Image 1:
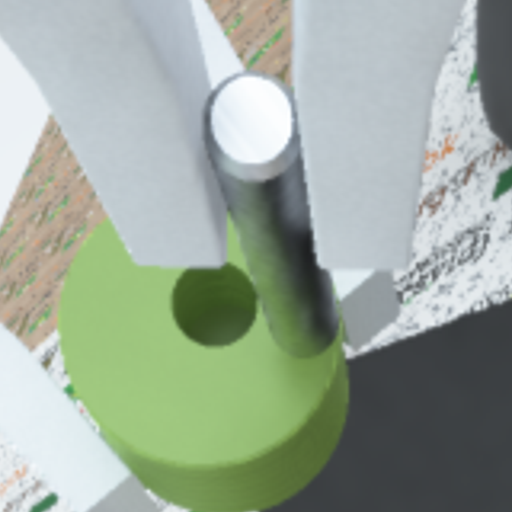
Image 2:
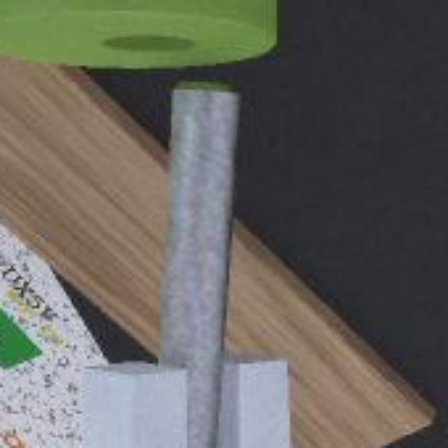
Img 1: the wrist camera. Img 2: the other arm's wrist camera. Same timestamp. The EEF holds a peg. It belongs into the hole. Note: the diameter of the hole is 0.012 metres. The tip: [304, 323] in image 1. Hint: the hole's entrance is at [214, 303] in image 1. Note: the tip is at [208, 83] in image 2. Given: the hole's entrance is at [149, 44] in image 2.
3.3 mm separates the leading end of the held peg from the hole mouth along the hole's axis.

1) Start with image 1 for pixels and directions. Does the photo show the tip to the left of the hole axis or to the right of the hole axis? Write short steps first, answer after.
Tip at [304, 323], hole at [214, 303]
Gap along the axis ≈ 3.3 mm
Pushed straight in, it lands at [306, 334]
Its miss has a component of 81.6 px right
Scale that way ≈ 7.22 px/mm
Offset = 81.6 / 7.22 = 11.3 mm
So: right

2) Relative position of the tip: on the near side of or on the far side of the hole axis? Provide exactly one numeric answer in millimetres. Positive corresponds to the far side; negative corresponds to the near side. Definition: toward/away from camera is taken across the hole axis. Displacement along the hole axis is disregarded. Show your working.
Image 1: tip at [304, 323], hole at [214, 303]
Image 2: tip at [208, 83], hole at [149, 44]
Let g be the gap along the axis, d the offset away from image 1's camera, and s the offset to the right in image 1
s ≈ 11.3 mm
In image 1 it looks -5.6 mm out along the axis: 0.43 g + 0.9 d - 0.06 s = -5.6
In image 2 it looks 5.0 mm out along the axis: 0.99 g - 0.15 d + 0.06 s = 5.0
Solving: g = 3.3 mm, d = -7.0 mm
So: -7.0

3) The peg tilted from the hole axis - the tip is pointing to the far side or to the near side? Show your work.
If it were straight, the peg would be seen about 24° from end-on
It's seen about 18° from end-on
Its tail end leans 24 - 18 = 6° to the near side, so its tip points to the far side
So: far side

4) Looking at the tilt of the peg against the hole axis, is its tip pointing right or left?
right
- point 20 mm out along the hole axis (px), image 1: [189, 228]
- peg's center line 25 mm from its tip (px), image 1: [286, 252]
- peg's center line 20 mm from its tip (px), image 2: [199, 231]
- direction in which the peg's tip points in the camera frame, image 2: [0.08, -0.95, -0.30]
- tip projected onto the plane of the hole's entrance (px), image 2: [208, 58]
